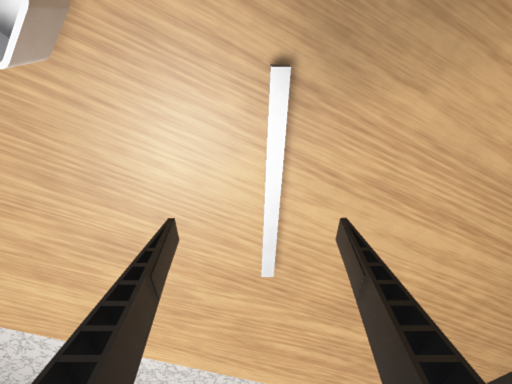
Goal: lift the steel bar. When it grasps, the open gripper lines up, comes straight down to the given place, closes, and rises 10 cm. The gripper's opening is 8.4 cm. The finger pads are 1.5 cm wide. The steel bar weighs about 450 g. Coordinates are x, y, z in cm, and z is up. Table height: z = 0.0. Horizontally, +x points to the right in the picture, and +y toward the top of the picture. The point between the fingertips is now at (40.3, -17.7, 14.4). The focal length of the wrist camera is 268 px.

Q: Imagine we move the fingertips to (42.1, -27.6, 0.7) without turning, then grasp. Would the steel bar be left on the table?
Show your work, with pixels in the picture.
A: Open fingertips: (235, 216) and (308, 215)
Their height above the table: 0.7 cm
Way in: clear.
The fingers overlap it by 0.7 cm from their tips.
Width at the pads: 1.6 cm
Once gripped, the pads press on it head-on.
Weight: about 450 g
Center of mass: (272, 194), 3.0 cm horizontally from the middle of where it's gripped
The pads can hold that.
Answer: No.

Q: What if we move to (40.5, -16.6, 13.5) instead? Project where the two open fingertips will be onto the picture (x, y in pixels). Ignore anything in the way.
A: (182, 202) and (340, 202)

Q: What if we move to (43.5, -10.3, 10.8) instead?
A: (236, 65) and (410, 64)
